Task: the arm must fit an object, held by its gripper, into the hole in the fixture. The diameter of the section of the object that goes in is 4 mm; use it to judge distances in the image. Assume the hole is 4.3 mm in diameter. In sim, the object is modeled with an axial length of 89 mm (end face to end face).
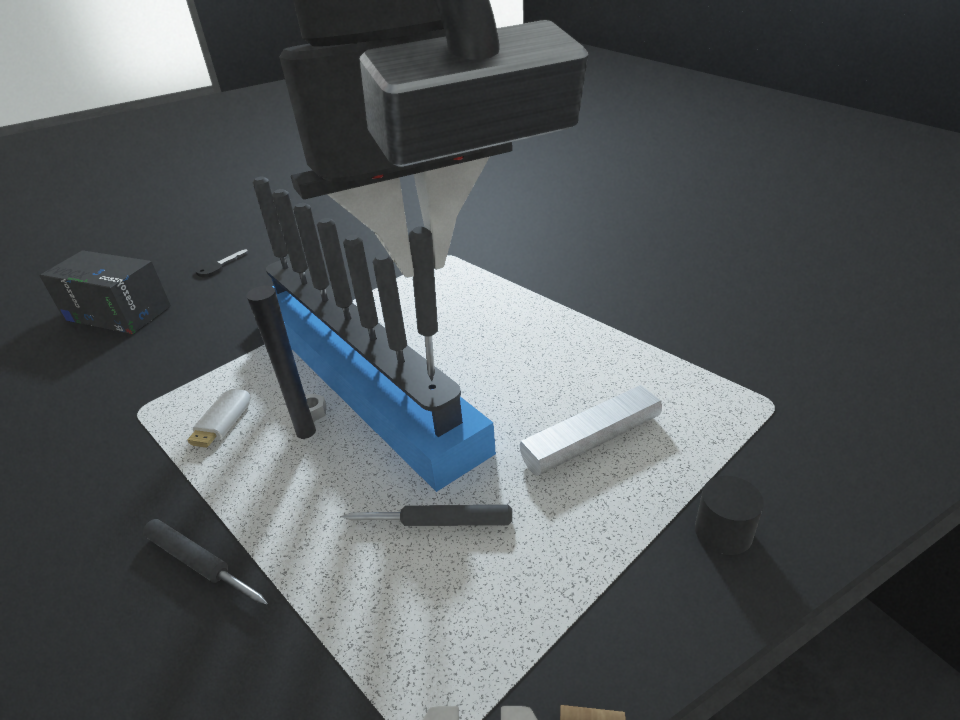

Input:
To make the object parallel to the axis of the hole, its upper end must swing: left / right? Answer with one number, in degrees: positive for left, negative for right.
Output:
3
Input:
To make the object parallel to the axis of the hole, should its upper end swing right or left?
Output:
left
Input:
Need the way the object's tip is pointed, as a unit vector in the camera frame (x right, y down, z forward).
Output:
[0.01, 0.76, 0.65]
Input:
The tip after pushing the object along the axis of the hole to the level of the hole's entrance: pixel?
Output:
(432, 387)
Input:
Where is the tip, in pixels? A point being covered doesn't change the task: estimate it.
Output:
(431, 381)
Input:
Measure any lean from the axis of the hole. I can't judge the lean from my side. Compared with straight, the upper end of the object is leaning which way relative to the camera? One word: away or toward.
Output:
toward
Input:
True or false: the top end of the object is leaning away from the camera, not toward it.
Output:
False
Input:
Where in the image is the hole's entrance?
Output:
(432, 386)
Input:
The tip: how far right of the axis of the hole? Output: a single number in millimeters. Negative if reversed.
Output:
0.3
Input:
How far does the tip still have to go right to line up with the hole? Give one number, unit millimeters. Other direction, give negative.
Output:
-0.3
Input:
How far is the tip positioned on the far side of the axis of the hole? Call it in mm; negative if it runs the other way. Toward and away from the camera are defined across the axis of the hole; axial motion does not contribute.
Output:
-0.8
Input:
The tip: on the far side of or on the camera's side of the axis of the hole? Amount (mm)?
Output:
0.8 mm to the camera's side
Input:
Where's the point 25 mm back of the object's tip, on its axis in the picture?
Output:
(428, 344)
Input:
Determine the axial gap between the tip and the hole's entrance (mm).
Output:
4.7
